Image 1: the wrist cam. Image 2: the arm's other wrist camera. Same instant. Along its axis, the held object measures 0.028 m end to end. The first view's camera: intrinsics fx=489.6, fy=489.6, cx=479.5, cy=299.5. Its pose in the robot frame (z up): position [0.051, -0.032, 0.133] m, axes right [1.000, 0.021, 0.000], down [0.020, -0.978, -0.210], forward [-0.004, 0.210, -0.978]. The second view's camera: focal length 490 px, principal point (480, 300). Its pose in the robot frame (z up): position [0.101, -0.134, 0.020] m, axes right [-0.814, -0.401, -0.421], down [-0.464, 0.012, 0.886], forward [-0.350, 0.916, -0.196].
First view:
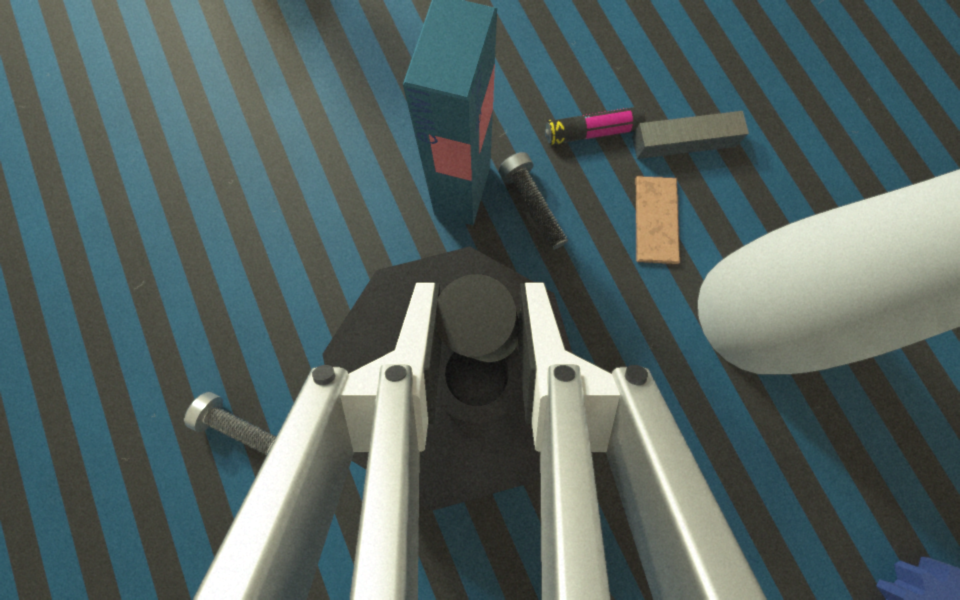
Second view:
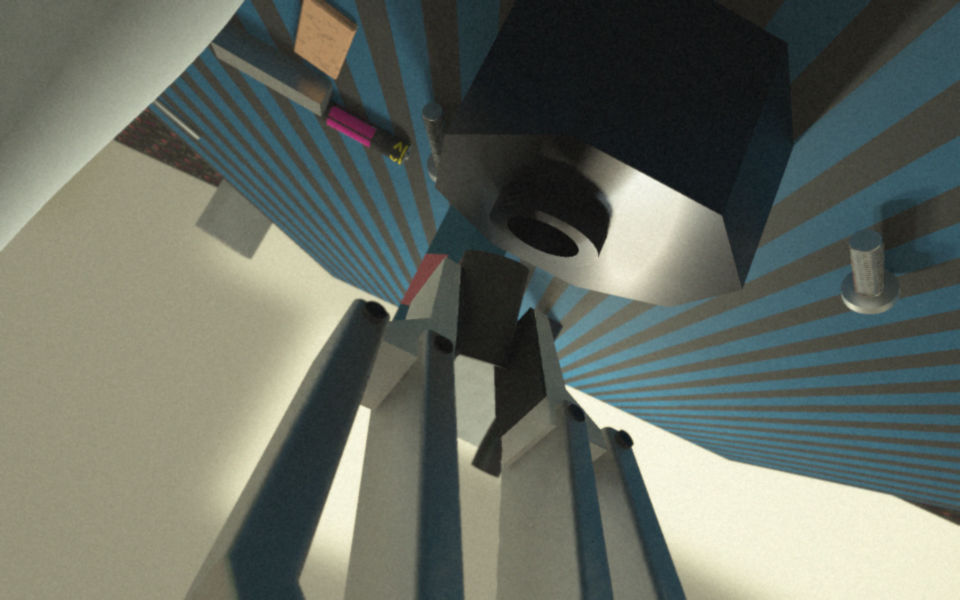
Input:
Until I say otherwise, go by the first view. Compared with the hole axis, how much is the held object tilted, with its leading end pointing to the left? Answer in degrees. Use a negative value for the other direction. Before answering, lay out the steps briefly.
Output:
Leading end at (489, 330)
20 mm back along its center line: (479, 319)
If it were straight, that would be at (491, 320)
The difference has a component of 12.1 px to the left
At about 3.68 px/mm, that's 12.1 / 3.68 = 3.3 mm
Its back end leans asin(3.3 / 20) = 9° that way, so its leading end points to the right
=> -9
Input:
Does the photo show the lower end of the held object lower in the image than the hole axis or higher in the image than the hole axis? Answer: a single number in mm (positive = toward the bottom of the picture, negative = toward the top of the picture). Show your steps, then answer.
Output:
Leading end at (489, 330), hole at (476, 373)
Gap along the axis ≈ 8.4 mm
Pushed straight in, it lands at (489, 334)
Its miss has a component of 39.0 px toward the top of the picture
Scale that way ≈ 3.08 px/mm
Offset = 39.0 / 3.08 = 12.7 mm
=> -12.7
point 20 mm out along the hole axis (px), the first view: (476, 369)
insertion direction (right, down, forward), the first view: [0.00, 0.21, 0.98]
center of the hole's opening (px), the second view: (542, 237)
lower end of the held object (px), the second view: (496, 262)
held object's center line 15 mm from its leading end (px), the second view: (481, 313)
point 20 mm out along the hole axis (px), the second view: (511, 305)
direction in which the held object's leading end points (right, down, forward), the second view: [0.28, -0.95, 0.13]
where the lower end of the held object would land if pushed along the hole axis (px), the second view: (508, 236)
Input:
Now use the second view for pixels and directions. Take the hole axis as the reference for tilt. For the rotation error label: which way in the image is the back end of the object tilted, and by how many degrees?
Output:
Right, 9°
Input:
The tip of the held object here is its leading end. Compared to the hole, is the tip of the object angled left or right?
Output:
Left.
